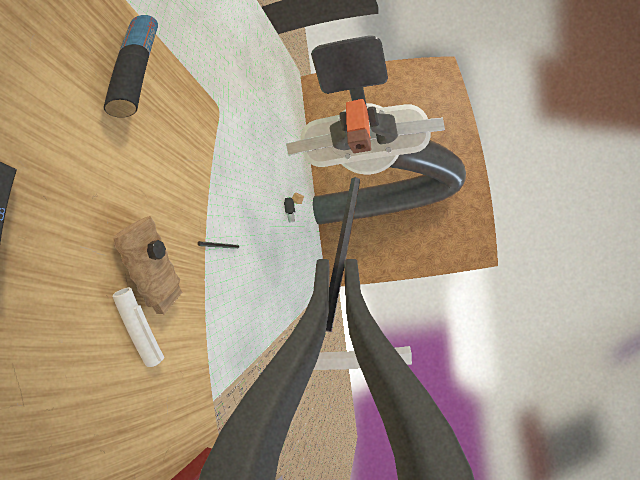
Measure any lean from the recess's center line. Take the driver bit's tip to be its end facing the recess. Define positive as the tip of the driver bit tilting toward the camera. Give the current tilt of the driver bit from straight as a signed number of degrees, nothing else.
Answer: -13
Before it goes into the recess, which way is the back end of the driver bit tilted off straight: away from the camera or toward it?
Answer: The back end is tilted 13° toward the camera.
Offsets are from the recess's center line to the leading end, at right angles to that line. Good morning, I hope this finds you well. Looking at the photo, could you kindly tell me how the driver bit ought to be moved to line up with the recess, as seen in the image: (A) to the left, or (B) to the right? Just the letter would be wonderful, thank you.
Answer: B
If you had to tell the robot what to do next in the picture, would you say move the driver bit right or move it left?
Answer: I'd say move it right.
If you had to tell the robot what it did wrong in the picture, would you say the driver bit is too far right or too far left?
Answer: I'd say it's too far left.
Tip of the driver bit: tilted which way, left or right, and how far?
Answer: 10° to the right
